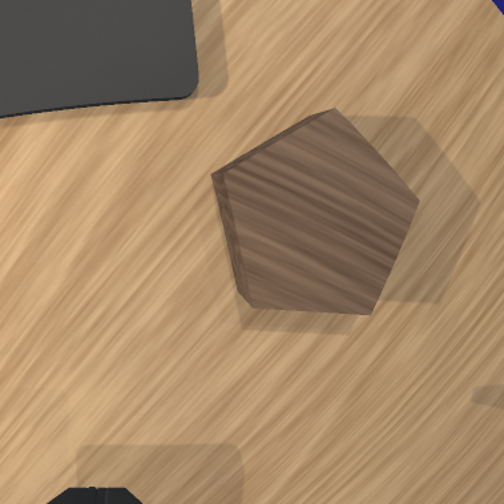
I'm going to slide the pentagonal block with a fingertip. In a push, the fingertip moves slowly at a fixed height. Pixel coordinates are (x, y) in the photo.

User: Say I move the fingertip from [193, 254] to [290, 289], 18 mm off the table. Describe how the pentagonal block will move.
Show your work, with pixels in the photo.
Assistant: In the photo, it goes mostly right.
The center of mass is at [313, 218]. Projected to the push's height, it's at [317, 219].
The push's line passes below the center of mass.
Pushing right, below the center of mass, turns it counterclockwise.
Answer: It slides, and turns counterclockwise by about 35° (seen from above).
